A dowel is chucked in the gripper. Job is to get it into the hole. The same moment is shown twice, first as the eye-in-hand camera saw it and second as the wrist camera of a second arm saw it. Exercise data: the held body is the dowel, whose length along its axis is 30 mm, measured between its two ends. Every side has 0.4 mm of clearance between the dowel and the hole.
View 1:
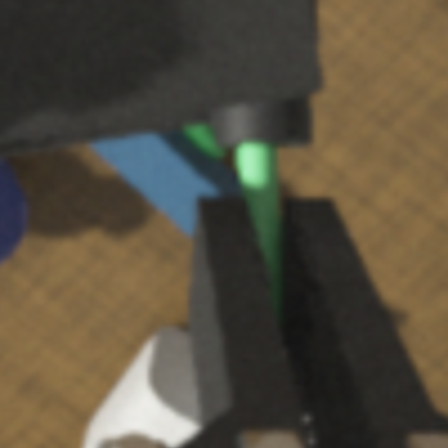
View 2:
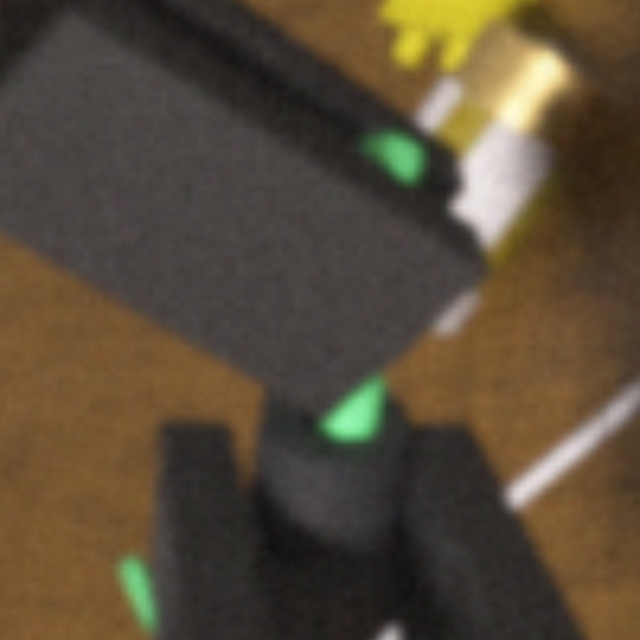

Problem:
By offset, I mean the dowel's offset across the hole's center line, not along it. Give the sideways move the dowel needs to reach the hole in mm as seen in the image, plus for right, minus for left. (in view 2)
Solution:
-1 mm
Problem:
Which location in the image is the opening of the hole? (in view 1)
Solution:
[263, 145]
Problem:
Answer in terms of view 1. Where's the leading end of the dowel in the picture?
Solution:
[258, 147]
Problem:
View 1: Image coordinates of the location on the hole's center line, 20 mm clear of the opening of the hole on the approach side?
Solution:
[269, 288]
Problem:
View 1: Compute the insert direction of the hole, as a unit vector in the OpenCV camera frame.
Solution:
[0.00, -0.97, 0.22]
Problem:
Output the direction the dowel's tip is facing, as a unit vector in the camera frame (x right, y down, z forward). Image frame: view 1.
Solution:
[0.01, -0.97, 0.22]
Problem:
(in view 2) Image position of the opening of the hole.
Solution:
[334, 415]
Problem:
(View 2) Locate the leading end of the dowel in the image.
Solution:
[348, 418]
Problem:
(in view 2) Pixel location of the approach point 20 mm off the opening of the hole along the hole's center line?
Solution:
[359, 242]
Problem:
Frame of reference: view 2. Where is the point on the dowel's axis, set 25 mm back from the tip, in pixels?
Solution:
[382, 200]
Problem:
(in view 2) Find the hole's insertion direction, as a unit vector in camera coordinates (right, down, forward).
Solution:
[-0.01, 0.86, 0.51]
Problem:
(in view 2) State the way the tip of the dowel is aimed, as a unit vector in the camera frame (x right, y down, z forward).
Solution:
[-0.01, 0.85, 0.52]
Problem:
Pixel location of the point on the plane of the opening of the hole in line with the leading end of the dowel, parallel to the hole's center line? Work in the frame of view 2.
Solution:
[348, 419]
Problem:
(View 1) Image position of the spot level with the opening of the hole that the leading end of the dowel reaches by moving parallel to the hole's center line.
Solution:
[258, 145]
